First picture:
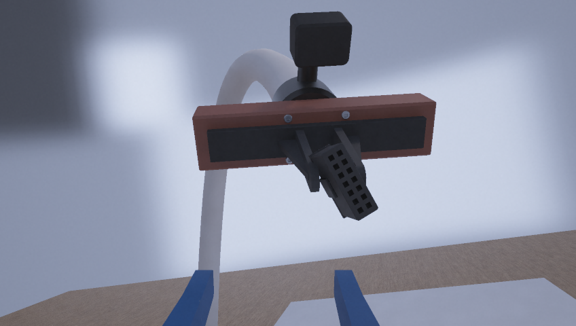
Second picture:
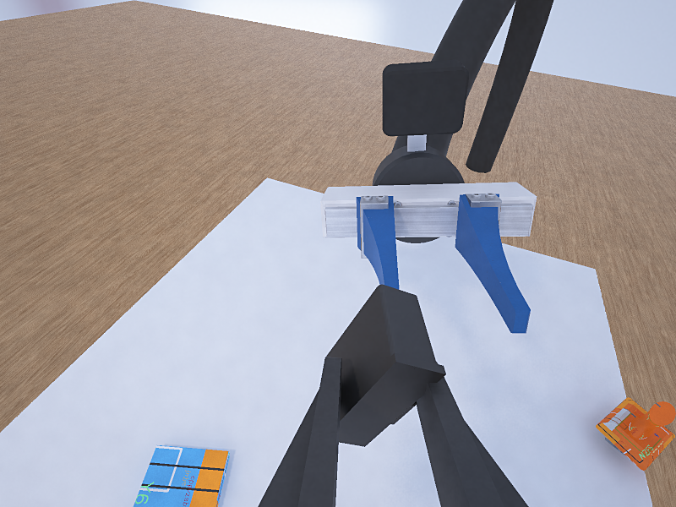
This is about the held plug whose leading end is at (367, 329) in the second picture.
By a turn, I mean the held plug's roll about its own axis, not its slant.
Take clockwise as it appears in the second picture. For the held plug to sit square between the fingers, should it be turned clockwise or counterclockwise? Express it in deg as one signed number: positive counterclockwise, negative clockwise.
25.5
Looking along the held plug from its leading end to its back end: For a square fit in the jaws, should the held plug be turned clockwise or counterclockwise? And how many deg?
25.5° clockwise
